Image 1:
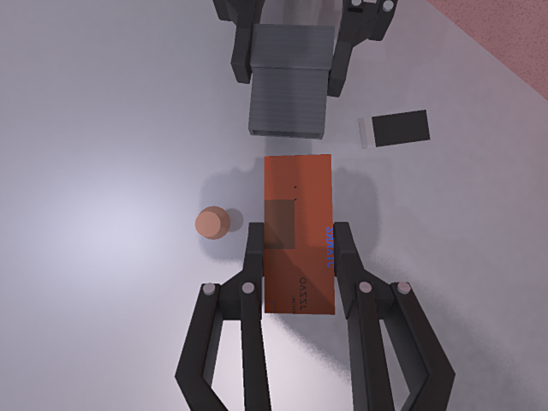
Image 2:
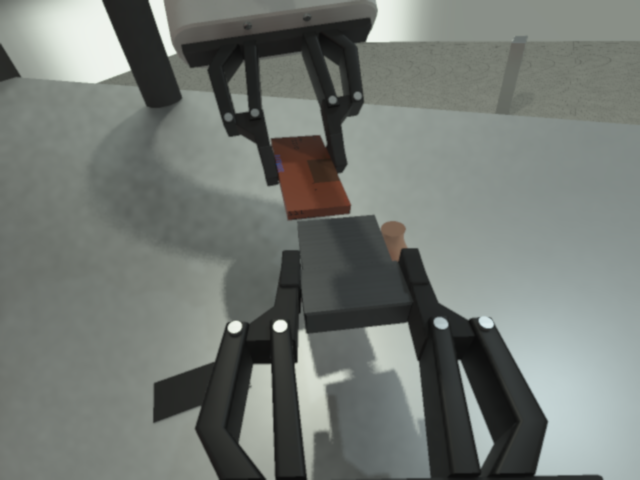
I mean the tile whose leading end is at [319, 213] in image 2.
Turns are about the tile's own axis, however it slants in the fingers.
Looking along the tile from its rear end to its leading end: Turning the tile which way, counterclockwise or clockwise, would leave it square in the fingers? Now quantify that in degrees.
6 degrees clockwise
